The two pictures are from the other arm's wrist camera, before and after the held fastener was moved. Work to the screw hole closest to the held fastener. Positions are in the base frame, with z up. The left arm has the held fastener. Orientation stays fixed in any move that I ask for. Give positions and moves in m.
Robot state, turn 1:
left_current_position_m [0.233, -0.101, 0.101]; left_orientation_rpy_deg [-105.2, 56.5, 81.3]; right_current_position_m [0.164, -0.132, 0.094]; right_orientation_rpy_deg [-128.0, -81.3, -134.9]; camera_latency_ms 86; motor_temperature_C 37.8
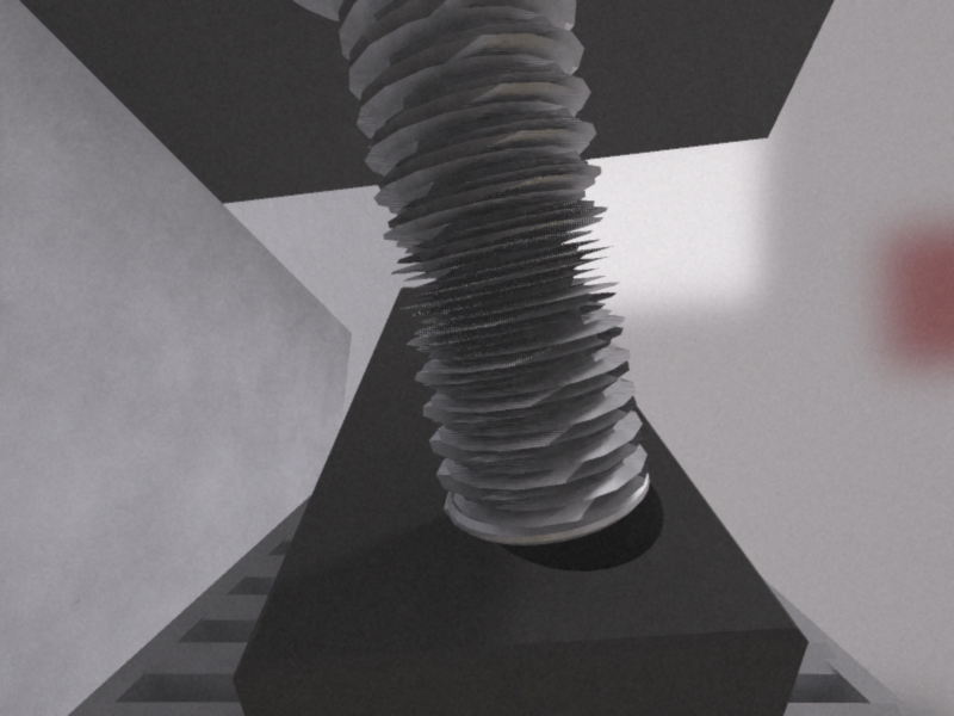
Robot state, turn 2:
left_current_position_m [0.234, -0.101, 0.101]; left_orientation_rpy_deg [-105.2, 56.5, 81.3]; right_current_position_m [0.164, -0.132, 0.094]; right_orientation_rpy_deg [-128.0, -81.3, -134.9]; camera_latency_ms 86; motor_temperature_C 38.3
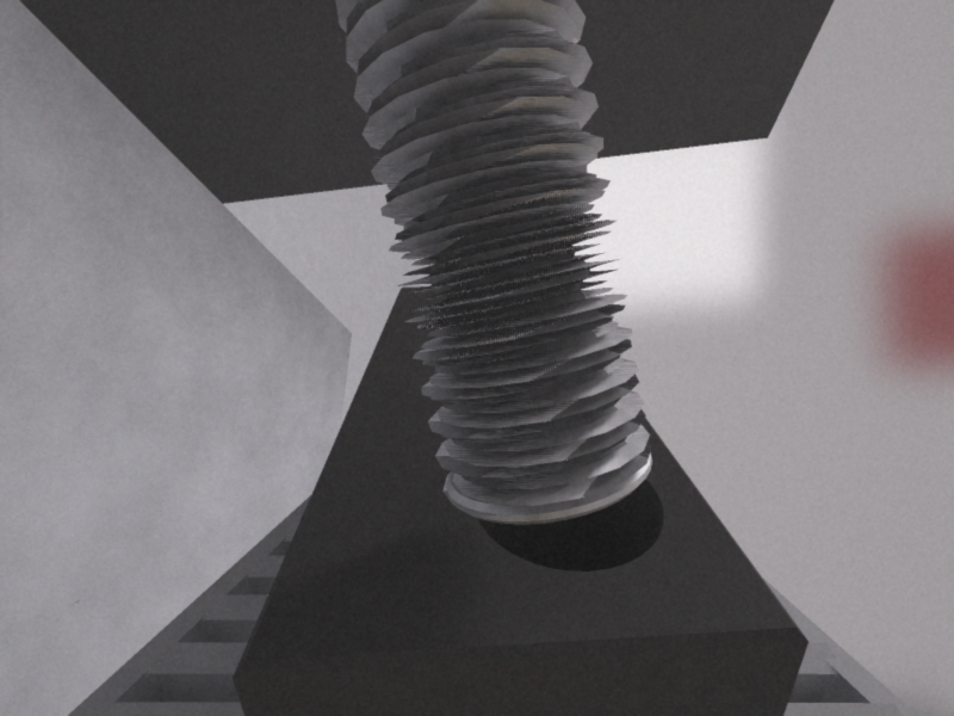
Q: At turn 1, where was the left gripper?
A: [0.233, -0.101, 0.101]
